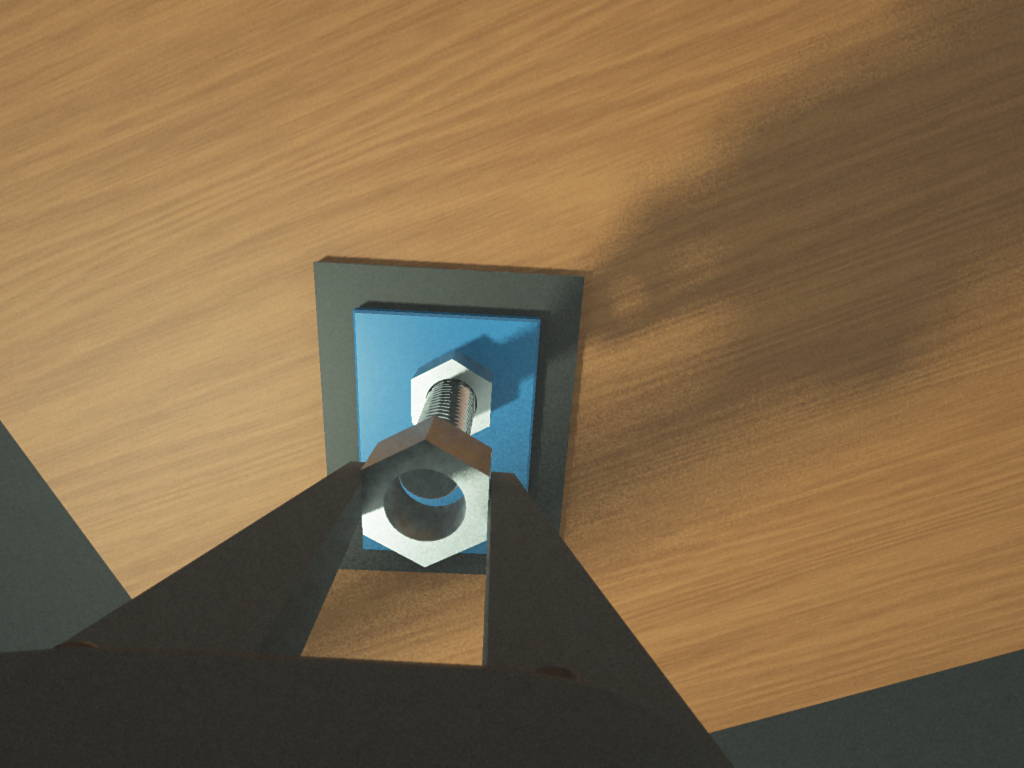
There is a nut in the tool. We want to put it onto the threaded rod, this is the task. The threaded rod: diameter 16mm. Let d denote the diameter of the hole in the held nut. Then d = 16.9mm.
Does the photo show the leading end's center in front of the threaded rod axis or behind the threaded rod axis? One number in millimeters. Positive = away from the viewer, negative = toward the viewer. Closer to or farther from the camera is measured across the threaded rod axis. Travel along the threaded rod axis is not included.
-0.6
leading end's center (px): (435, 474)
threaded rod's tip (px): (429, 471)
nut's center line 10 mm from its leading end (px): (427, 496)
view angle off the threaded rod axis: 29 deg
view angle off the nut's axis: 29 deg
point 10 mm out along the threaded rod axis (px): (422, 493)
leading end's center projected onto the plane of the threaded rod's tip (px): (436, 470)
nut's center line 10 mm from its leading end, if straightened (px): (428, 496)
